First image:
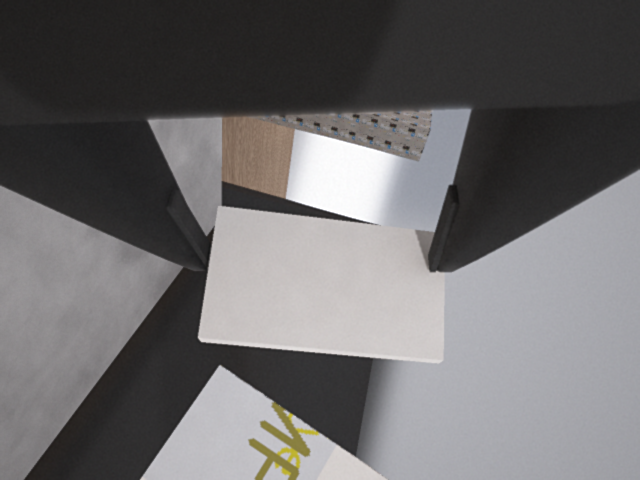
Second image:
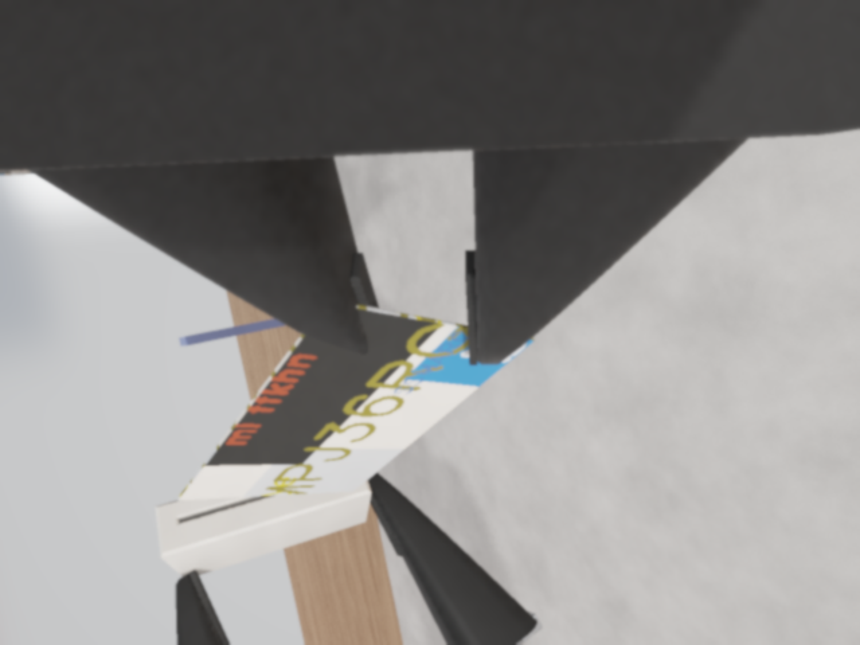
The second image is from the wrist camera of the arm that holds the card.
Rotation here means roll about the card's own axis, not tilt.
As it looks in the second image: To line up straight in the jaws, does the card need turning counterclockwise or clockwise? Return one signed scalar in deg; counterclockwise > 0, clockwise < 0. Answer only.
-24
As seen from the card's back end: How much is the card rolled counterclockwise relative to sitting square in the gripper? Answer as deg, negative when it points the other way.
24
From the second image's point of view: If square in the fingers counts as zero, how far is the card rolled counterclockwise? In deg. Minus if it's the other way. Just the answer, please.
24
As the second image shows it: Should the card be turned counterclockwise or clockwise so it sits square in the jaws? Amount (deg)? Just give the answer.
clockwise, 24°
